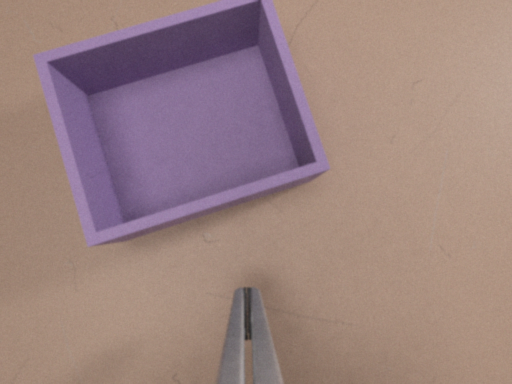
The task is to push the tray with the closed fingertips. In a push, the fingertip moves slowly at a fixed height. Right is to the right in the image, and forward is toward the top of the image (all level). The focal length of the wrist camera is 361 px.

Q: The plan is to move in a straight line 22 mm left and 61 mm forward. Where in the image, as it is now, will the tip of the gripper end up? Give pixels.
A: (192, 135)

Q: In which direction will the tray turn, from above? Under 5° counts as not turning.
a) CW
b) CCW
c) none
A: c
